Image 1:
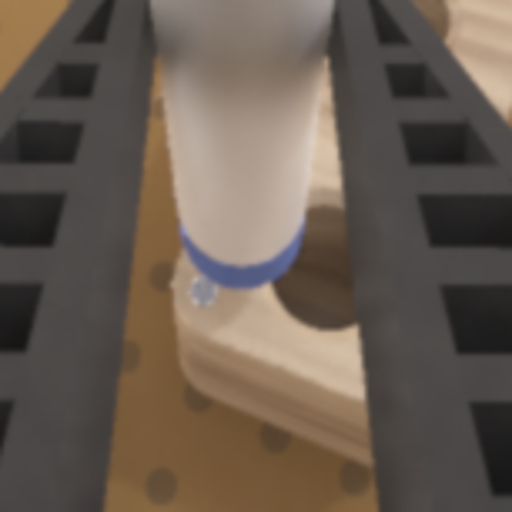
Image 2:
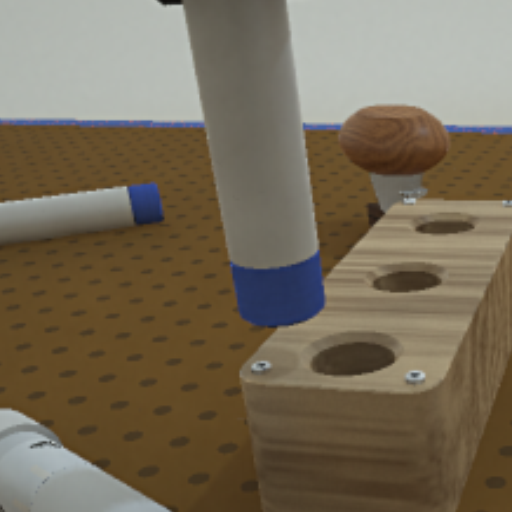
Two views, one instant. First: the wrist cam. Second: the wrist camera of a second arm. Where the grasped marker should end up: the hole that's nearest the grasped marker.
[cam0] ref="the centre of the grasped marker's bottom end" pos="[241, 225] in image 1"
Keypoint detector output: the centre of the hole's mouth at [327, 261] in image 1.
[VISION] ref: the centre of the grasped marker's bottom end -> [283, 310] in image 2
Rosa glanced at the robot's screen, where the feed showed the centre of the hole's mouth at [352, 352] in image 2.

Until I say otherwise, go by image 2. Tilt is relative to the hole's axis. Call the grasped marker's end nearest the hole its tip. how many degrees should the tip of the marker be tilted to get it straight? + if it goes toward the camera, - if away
+2°
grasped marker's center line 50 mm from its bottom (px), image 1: [241, 92]
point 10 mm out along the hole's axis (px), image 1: [332, 239]
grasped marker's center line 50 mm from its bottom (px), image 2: [245, 67]
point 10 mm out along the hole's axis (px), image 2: [347, 310]
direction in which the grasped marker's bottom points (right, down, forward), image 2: [0.05, 0.87, 0.49]
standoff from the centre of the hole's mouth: 11 mm
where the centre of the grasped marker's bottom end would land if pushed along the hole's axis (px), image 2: [289, 355]
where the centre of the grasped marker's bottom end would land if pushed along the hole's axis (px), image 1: [240, 249]
